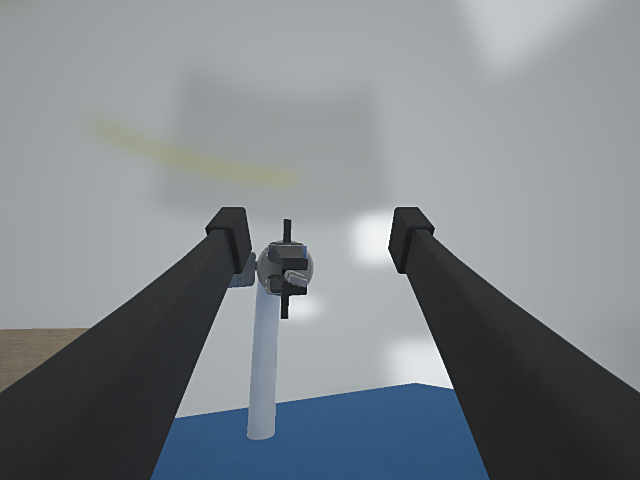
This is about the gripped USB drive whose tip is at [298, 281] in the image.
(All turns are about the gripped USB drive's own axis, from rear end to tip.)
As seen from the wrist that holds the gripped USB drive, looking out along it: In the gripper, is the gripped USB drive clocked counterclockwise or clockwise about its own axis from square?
counterclockwise
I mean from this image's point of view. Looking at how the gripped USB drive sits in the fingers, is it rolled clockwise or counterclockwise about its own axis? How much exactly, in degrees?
clockwise, 19°
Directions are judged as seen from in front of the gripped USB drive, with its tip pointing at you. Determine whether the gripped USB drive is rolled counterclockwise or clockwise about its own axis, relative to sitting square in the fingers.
clockwise
